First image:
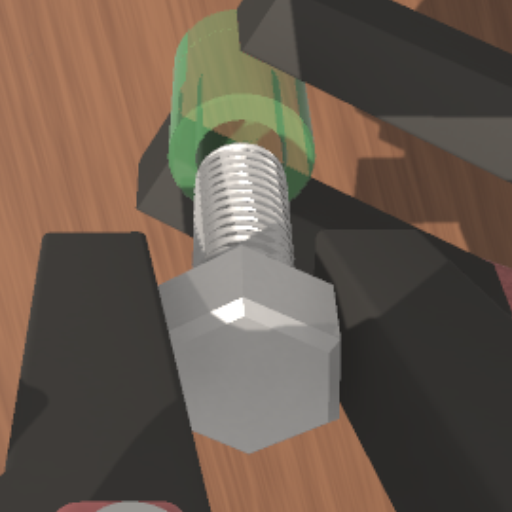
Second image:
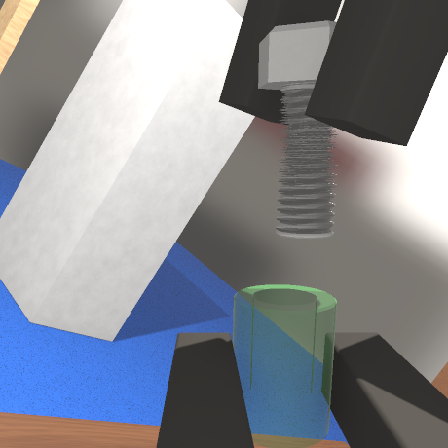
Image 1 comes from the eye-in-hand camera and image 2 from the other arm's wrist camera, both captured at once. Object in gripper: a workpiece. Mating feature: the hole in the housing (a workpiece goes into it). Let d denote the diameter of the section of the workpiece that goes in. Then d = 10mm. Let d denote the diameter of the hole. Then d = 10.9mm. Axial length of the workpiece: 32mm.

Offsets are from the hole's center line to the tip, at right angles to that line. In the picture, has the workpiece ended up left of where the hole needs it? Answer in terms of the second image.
No

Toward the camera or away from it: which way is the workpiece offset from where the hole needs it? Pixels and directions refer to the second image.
Away
